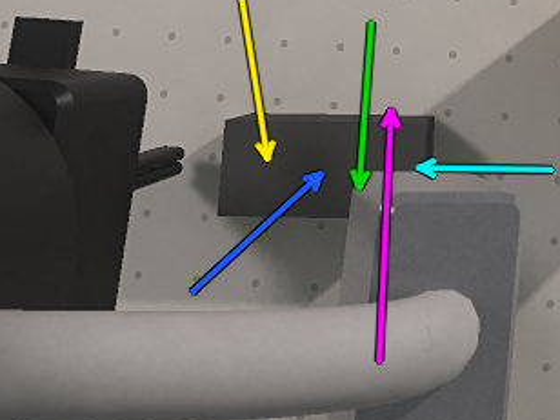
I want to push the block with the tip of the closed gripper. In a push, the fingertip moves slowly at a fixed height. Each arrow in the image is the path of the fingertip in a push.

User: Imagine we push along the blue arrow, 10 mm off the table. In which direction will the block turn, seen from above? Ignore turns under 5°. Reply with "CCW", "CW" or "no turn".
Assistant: CW
